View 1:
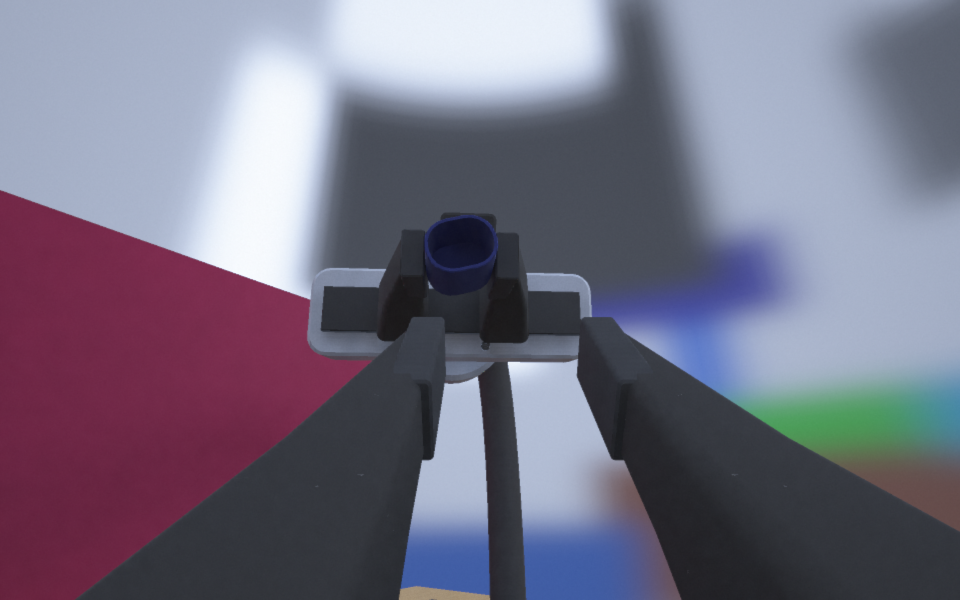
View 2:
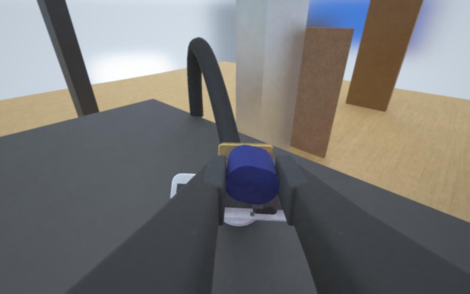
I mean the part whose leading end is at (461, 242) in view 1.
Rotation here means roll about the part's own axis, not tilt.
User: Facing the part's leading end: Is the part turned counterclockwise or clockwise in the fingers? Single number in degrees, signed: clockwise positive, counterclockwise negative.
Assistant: -15

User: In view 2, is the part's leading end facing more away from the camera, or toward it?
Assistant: away

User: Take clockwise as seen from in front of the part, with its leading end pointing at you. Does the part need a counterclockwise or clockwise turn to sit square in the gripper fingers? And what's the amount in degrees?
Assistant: 15° clockwise

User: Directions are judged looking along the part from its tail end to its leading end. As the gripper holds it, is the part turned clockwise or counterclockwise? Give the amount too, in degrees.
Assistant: 15° clockwise
